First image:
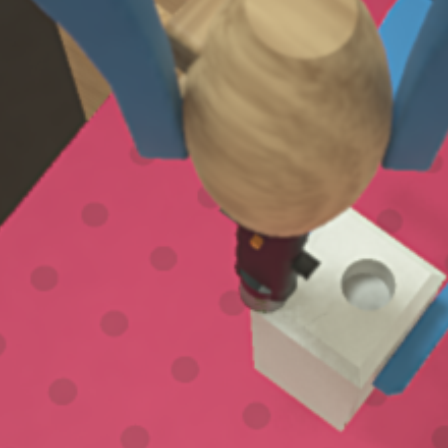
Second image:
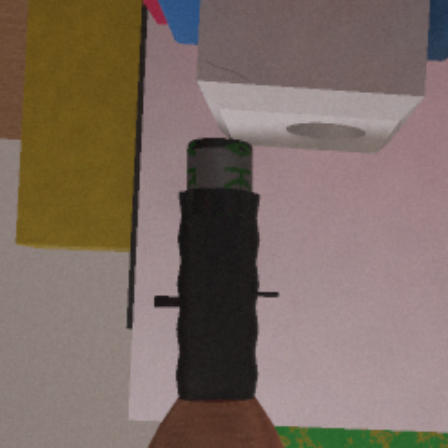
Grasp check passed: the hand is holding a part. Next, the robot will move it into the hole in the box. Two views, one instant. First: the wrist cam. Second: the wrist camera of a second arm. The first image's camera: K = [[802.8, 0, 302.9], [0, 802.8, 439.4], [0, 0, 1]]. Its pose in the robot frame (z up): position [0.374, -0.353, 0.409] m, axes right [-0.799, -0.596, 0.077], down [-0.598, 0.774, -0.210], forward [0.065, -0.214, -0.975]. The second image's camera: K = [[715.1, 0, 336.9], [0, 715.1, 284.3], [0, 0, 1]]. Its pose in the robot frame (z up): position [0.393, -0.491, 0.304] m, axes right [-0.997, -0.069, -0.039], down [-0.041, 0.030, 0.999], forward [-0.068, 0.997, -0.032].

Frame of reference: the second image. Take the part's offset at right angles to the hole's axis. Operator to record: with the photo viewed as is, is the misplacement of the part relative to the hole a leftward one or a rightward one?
Leftward

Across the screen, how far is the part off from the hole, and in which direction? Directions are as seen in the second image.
13 mm to the left

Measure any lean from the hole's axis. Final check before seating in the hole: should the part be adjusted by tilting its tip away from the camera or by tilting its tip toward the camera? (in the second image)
It should be adjusted by tilting its tip 2° toward the camera.

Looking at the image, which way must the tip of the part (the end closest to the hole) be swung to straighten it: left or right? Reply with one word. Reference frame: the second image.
right

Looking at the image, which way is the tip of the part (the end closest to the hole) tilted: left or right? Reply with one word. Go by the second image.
left

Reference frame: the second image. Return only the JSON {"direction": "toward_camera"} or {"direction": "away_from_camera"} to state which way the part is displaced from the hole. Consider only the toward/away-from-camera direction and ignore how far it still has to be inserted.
{"direction": "away_from_camera"}
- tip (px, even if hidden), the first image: (264, 289)
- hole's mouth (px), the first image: (368, 284)
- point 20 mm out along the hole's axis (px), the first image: (385, 233)
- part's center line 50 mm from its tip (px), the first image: (287, 114)
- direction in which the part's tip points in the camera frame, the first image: [-0.10, 0.19, 0.98]
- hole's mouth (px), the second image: (325, 131)
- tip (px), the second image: (220, 144)
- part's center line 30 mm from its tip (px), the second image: (217, 374)
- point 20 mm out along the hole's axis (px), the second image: (316, 303)
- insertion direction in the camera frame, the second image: [0.05, -1.00, -0.01]
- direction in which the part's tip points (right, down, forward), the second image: [0.01, -1.00, 0.03]
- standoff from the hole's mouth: 0 mm
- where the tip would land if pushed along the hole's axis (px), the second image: (220, 142)
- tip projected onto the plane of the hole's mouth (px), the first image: (264, 290)

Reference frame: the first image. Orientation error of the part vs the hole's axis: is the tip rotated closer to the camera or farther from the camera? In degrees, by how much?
closer, 1°
